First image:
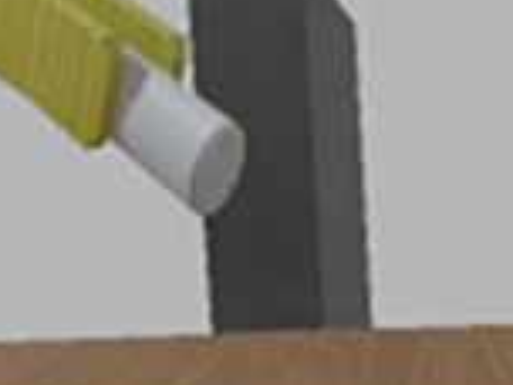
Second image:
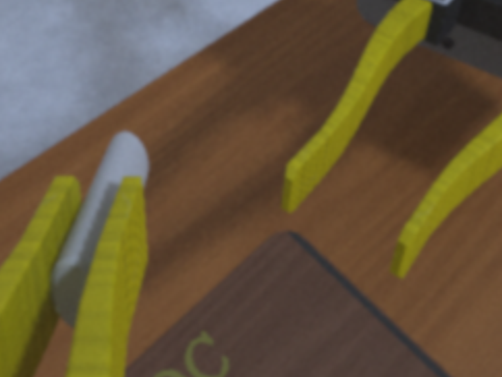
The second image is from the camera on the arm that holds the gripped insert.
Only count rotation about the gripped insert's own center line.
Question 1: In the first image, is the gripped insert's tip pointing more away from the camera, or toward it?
toward
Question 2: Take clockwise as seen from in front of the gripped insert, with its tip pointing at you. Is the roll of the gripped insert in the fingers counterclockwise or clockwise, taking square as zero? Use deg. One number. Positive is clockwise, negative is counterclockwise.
+4
